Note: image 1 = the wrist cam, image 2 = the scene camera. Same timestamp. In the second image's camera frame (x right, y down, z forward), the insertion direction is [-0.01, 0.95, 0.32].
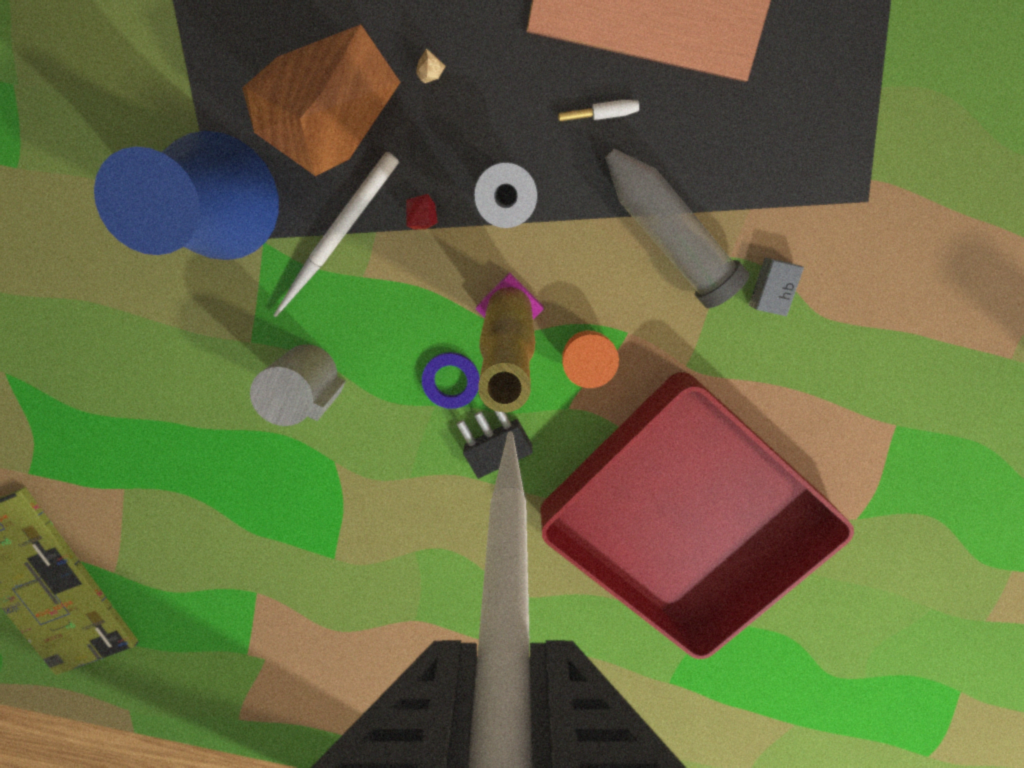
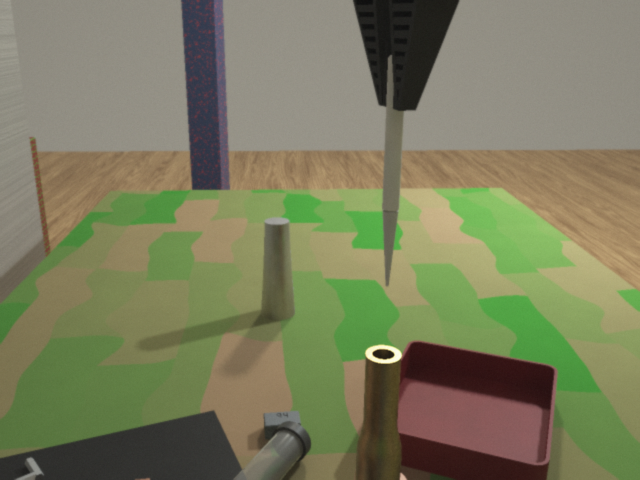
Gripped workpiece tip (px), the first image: (510, 434)
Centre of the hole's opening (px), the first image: (504, 387)
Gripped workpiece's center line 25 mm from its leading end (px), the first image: (509, 473)
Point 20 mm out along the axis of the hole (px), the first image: (503, 408)
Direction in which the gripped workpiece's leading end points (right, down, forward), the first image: [0.00, -0.31, 0.95]
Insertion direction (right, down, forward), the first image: [0.00, -0.31, 0.95]
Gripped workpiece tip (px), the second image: (387, 285)
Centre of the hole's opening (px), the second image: (383, 354)
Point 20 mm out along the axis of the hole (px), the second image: (385, 319)
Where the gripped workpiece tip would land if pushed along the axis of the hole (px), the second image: (384, 351)
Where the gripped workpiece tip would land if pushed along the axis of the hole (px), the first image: (511, 392)

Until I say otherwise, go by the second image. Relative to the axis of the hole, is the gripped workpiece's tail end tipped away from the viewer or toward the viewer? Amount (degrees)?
0 degrees

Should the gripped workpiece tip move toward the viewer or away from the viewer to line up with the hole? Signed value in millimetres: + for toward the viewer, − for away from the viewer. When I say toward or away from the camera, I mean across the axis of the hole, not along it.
2.9

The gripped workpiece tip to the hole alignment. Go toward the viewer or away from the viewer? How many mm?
2.9 mm toward
